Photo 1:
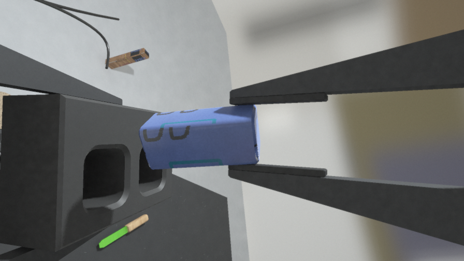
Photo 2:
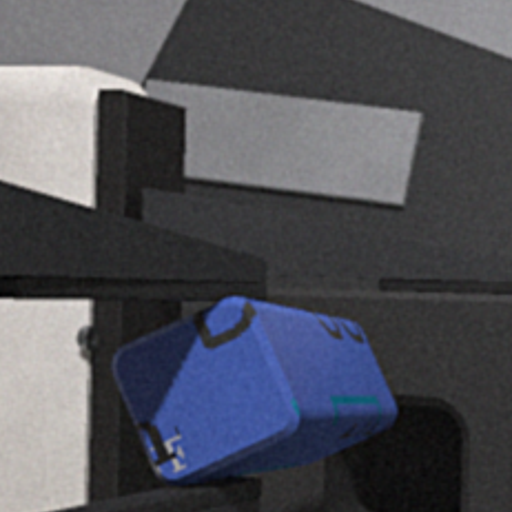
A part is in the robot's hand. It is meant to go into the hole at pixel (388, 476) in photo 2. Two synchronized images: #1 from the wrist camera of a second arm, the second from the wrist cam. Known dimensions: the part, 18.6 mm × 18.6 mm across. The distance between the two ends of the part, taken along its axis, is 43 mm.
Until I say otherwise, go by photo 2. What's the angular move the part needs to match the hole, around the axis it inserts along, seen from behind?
27 degrees clockwise
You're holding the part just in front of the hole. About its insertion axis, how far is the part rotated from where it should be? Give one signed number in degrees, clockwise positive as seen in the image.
-27°
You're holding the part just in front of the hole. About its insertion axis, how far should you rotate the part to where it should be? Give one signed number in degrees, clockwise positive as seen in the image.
+27°
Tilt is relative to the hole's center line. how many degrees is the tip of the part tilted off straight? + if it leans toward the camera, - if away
-6°
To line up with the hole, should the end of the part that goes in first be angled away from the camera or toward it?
toward
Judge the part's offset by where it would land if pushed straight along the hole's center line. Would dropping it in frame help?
Yes
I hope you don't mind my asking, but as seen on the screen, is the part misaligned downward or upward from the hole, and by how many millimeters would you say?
Upward, 16.5 mm
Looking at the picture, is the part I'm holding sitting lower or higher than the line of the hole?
higher
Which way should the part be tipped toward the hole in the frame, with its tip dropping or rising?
rising
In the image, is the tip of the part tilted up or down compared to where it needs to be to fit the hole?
down
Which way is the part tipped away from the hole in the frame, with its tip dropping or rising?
dropping
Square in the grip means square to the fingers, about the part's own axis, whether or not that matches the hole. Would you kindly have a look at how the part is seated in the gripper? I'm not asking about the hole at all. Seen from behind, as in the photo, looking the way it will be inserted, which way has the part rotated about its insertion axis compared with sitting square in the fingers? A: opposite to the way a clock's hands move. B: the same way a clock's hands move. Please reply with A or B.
A
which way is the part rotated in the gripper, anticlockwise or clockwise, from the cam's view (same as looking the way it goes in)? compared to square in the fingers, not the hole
anticlockwise
